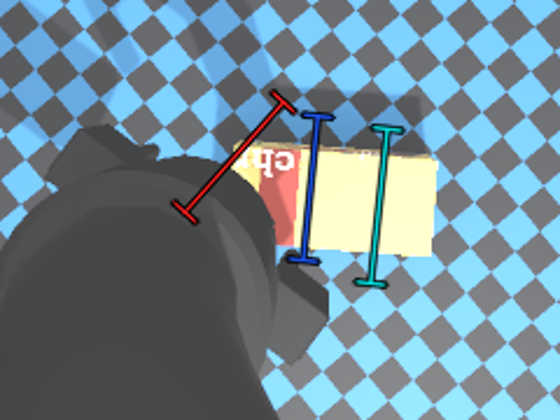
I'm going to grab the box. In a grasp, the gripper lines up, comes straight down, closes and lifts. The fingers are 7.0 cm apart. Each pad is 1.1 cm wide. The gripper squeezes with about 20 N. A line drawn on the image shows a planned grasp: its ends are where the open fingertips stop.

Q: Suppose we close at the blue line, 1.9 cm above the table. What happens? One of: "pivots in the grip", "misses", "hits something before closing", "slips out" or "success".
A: success
